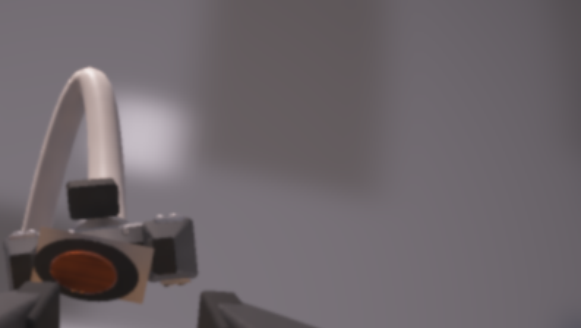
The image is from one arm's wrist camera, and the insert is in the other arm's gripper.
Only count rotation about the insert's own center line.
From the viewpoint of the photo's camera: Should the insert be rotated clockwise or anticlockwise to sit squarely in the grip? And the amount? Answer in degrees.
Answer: 18° anticlockwise
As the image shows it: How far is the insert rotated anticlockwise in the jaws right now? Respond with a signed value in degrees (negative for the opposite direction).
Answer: -18
